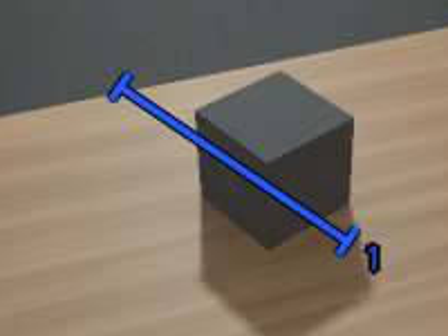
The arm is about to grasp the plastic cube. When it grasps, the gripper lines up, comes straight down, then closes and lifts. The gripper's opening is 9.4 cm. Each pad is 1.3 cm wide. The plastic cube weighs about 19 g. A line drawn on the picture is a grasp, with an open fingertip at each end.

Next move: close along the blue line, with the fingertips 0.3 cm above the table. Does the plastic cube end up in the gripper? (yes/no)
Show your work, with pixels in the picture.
Open fingertips: (120, 86) and (347, 241)
Way in: clear.
The fingers overlap it by 2.5 cm from their tips.
Width at the pads: 2.7 cm
Once gripped, the pads press on it head-on.
Weight: about 19 g
Center of mass: (274, 158), 0.1 cm horizontally from the middle of where it's gripped
The pads can hold that.
Answer: yes
